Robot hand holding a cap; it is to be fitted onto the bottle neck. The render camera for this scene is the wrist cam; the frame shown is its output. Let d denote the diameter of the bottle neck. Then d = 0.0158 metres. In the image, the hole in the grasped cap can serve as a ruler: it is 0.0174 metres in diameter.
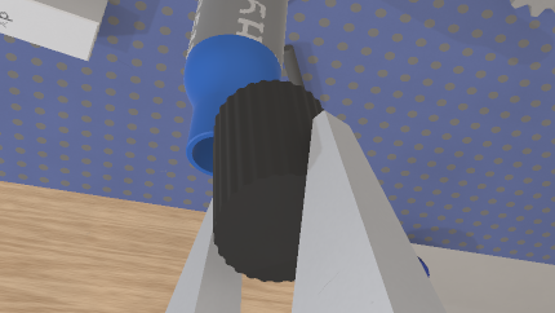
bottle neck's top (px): (221, 156)
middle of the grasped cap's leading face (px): (271, 130)
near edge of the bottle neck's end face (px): (223, 132)
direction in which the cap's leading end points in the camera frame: [-0.14, -0.53, 0.84]
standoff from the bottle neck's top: 4.8 mm
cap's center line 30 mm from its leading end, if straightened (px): (260, 255)
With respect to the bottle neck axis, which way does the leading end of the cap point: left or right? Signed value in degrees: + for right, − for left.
-6
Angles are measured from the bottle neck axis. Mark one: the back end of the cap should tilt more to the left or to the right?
left
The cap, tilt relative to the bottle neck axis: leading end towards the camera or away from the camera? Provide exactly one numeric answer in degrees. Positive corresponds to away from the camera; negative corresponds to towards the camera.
16
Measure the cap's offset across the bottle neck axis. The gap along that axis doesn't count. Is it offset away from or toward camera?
Toward
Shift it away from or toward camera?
Away
